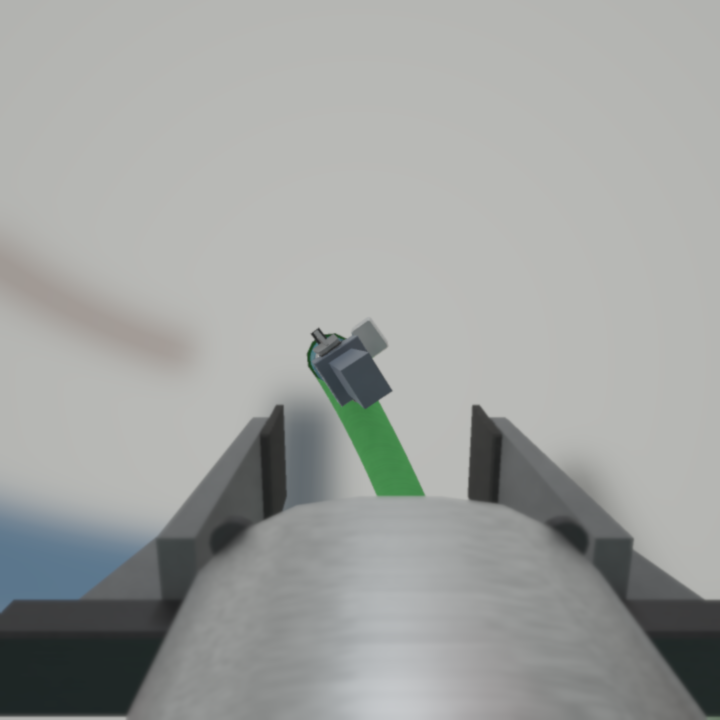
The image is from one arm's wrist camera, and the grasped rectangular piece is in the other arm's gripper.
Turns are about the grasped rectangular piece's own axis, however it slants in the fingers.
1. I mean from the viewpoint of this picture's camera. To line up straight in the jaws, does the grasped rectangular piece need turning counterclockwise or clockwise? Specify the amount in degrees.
Counterclockwise, 4.1 deg

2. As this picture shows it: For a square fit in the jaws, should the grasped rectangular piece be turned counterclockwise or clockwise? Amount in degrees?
Counterclockwise, 4.1 deg

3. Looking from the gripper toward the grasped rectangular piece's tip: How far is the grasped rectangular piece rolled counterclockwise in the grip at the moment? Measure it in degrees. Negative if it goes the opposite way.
4.1
